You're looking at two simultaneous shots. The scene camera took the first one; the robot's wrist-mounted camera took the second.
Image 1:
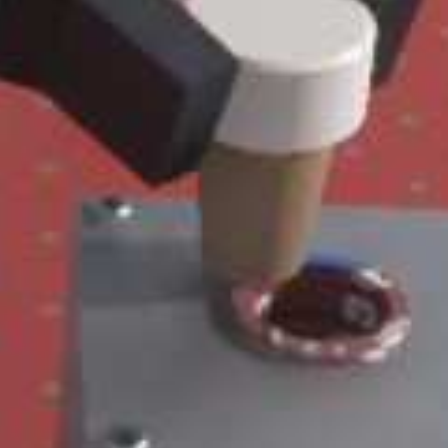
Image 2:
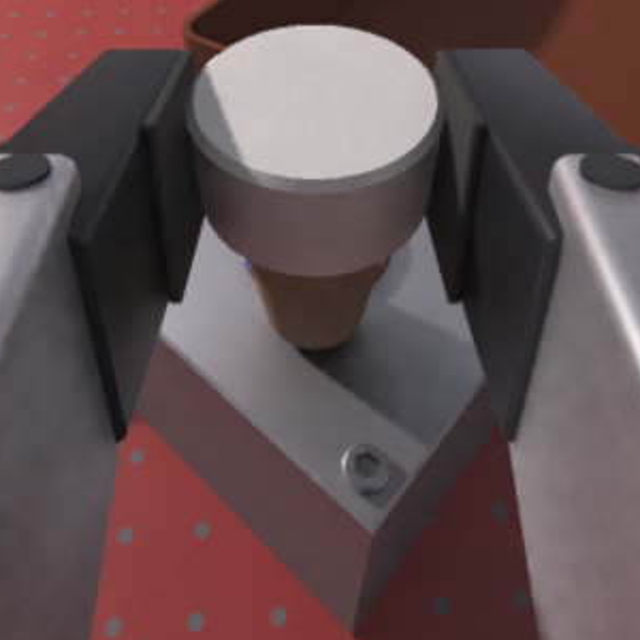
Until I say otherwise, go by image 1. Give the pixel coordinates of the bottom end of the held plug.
[251, 256]
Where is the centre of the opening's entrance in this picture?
[321, 302]
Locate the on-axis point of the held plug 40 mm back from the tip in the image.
[275, 37]
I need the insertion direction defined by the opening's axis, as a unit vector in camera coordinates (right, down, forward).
[-0.03, 0.84, 0.53]
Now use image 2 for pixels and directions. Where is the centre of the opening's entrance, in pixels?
[316, 231]
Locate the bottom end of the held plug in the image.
[315, 304]
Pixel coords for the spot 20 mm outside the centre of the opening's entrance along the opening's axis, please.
[316, 150]
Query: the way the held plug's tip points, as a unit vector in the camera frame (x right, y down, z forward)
[0.00, 0.71, 0.71]
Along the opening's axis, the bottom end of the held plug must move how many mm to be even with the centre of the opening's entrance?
0 mm
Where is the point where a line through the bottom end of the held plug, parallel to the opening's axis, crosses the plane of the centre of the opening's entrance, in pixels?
[315, 305]
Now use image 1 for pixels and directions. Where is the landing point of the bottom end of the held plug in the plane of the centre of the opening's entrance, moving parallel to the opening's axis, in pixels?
[251, 257]
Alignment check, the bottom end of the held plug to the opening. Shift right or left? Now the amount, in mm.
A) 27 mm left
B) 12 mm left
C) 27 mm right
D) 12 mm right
D
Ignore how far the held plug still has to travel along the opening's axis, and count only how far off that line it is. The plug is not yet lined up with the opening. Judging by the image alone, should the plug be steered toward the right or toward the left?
Toward the right
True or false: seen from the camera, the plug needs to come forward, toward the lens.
True
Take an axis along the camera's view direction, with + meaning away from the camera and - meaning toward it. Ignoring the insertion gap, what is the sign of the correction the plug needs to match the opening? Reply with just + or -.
-
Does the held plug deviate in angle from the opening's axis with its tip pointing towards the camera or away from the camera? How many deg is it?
0°
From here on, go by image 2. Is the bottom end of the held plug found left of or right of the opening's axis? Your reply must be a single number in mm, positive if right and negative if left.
0
